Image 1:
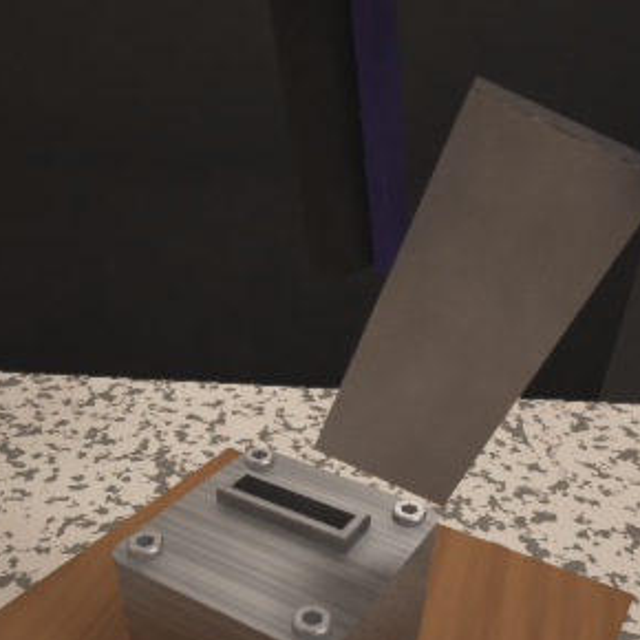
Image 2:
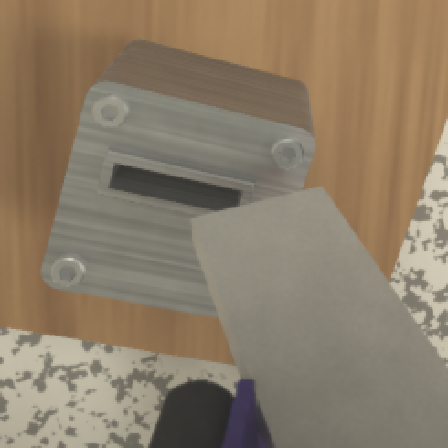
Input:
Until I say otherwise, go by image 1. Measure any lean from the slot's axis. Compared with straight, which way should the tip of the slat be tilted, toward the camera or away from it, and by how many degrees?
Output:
Toward the camera, 12°

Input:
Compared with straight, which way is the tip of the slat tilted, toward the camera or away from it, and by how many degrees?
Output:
Away from the camera, 12°

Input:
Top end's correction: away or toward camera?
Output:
away

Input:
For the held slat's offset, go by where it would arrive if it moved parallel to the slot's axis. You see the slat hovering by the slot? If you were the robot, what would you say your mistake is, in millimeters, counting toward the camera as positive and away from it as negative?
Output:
+3.7 mm

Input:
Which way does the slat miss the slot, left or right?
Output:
right

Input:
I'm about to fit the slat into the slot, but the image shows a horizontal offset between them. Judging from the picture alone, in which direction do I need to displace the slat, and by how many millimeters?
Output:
Left, 16.5 mm.

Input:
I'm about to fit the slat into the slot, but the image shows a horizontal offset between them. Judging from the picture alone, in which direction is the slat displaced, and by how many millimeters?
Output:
Right, 16.5 mm.

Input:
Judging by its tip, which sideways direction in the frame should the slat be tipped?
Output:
Right

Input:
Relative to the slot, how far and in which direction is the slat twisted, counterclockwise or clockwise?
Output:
It's twisted 17° counterclockwise.
